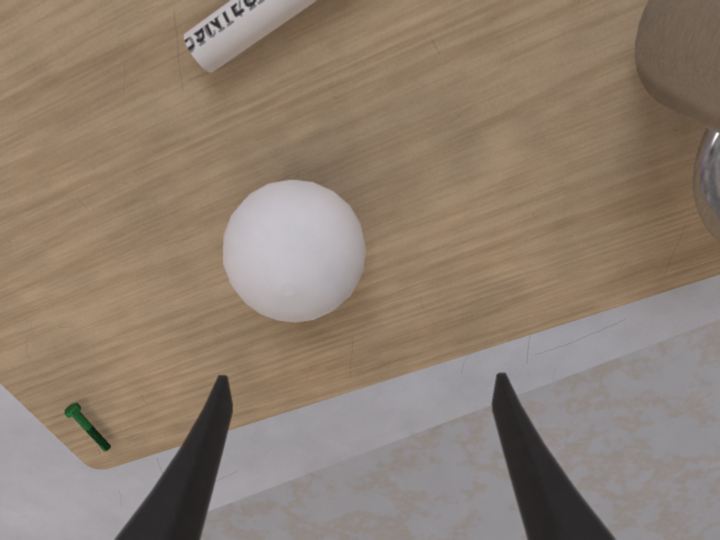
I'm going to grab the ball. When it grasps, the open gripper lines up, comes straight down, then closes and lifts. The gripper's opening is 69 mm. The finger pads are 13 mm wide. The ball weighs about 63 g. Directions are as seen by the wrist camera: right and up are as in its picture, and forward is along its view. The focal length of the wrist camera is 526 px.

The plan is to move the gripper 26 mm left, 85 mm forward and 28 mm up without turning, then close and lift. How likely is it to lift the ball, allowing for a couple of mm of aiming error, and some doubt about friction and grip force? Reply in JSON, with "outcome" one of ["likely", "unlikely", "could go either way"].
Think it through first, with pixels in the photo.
Open fingertips: (217, 279) and (380, 278)
Their height above the table: 32 mm
Way in: clear.
The fingers overlap it by 26 mm from their tips.
Width at the pads: 55 mm
Once gripped, the pads press on it about 15° from head-on.
Weight: about 63 g
Center of mass: (295, 251), 12 mm horizontally from the middle of where it's gripped
The pads can hold that.
Answer: {"outcome": "likely"}
